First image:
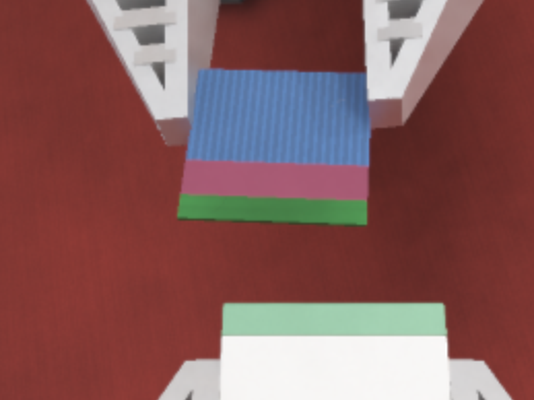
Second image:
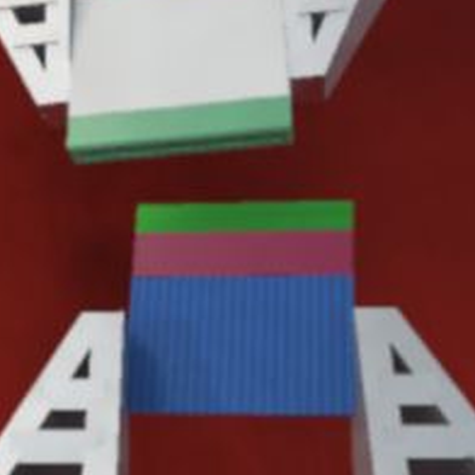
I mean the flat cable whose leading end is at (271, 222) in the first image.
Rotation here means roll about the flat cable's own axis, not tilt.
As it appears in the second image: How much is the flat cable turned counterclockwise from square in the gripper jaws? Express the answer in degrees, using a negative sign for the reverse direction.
+6
